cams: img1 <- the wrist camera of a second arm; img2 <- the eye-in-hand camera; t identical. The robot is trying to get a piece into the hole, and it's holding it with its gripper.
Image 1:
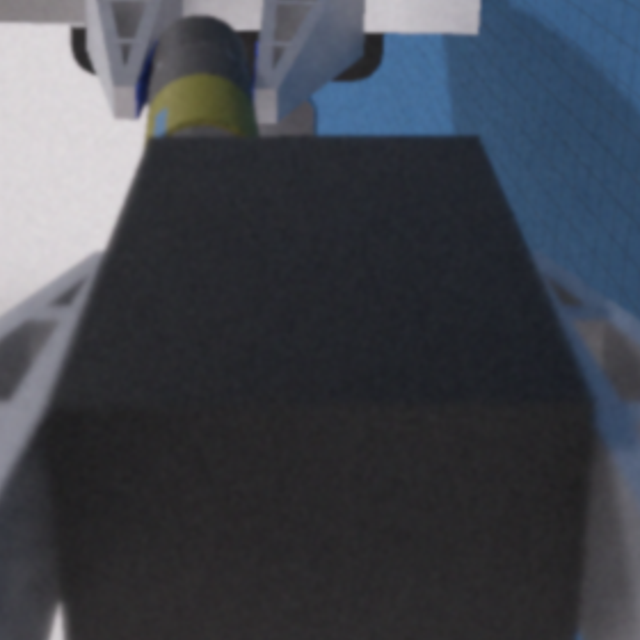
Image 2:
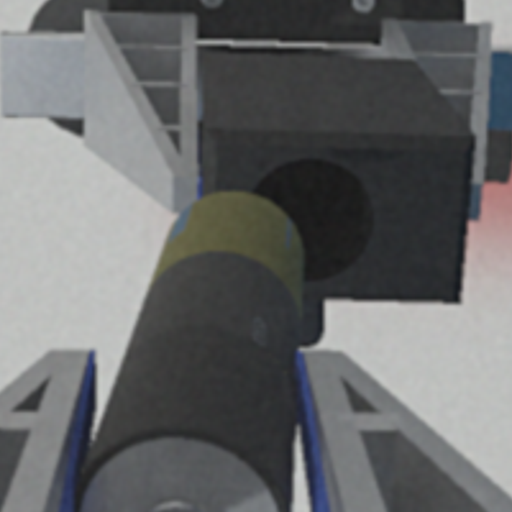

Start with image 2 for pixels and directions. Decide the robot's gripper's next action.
Swing the piece's back end 5° right, pivoting on its tip. Shift the piece 11 mm right and 4 mm away from the camera. Then push it straight in.
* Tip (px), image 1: (203, 179)
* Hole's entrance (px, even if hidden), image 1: (281, 229)
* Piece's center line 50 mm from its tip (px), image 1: (200, 80)
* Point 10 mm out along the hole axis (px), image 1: (283, 199)
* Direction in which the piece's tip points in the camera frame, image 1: [0.11, 0.30, -0.95]
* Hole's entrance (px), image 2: (309, 220)
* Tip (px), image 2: (233, 257)
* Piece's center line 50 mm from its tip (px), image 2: (197, 441)
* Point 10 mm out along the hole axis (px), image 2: (315, 243)
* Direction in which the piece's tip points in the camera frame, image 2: [0.09, -0.26, 0.96]
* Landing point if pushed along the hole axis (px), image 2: (229, 206)
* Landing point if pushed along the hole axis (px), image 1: (188, 244)
